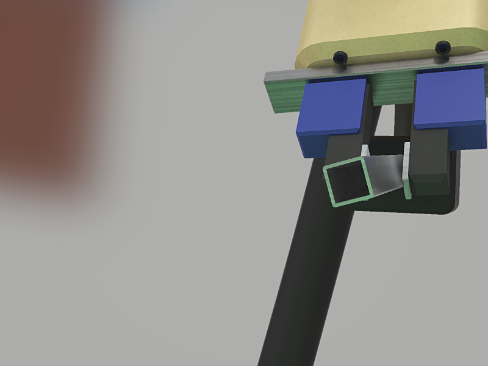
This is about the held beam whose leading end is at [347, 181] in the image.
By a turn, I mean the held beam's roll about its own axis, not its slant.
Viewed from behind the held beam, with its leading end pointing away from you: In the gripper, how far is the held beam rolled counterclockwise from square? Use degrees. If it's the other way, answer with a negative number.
-12.3
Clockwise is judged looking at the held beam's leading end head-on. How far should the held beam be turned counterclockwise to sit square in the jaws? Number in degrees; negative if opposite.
-12.3
